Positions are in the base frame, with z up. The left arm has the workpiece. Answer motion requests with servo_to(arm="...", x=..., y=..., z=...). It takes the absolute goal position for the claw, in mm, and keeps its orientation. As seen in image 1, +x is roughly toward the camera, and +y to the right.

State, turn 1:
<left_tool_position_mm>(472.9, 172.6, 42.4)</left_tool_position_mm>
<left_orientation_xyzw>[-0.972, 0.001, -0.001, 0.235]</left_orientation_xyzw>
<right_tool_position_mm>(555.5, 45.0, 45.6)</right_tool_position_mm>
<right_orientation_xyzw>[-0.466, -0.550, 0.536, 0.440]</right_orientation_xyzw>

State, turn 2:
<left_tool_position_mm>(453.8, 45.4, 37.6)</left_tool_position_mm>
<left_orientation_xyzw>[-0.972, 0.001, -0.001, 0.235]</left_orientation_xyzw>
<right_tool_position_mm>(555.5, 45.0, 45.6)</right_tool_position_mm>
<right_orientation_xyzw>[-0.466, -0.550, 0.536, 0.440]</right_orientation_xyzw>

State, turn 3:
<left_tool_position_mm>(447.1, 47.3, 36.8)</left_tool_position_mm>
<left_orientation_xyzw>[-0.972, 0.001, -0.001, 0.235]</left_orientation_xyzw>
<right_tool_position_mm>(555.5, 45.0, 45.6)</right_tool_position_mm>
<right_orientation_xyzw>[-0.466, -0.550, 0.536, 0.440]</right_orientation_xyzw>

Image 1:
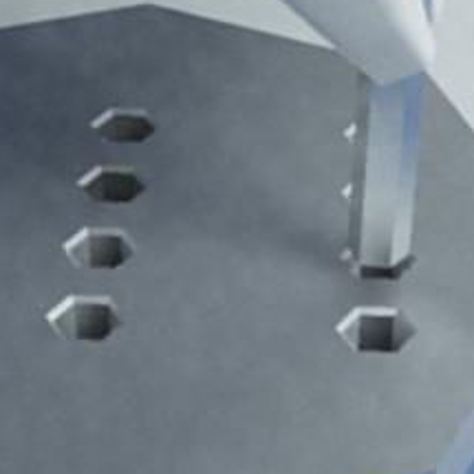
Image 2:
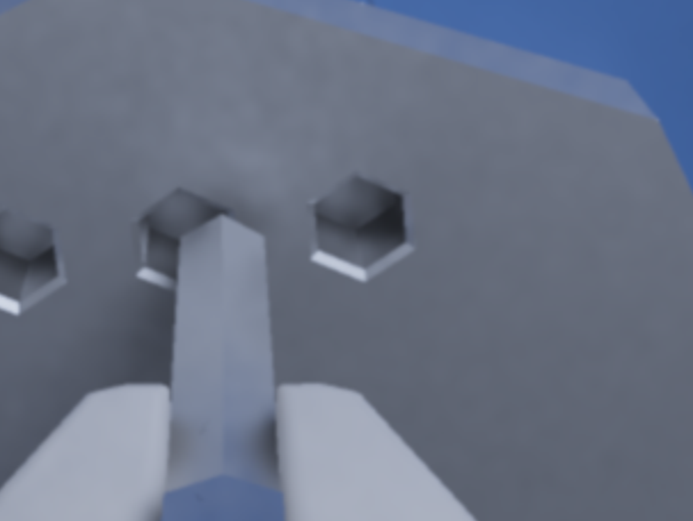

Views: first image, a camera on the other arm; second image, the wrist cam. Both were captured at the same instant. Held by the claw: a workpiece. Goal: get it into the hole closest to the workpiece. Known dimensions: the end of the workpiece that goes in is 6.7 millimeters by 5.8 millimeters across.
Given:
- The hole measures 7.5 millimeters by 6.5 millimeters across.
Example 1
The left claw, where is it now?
(447.1, 47.3, 36.8)
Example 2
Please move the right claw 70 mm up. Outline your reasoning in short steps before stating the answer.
Now at (555.5, 45.0, 45.6)
Move by (0.0, 0.0, 70.0)
x: 555.5 + 0.0 = 555.5
y: 45.0 + 0.0 = 45.0
z: 45.6 + 70.0 = 115.6
=> servo_to(arm="right", x=555.5, y=45.0, z=115.6)
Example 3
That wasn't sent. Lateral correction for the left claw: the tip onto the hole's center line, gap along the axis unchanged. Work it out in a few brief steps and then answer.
Now at (447.1, 47.3, 36.8)
Move by (-2.7, -0.1, 0.0)
x: 447.1 - 2.7 = 444.4
y: 47.3 - 0.1 = 47.2
z: 36.8 + 0.0 = 36.8
=> servo_to(arm="left", x=444.4, y=47.2, z=36.8)
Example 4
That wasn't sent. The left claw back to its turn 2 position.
servo_to(arm="left", x=453.8, y=45.4, z=37.6)
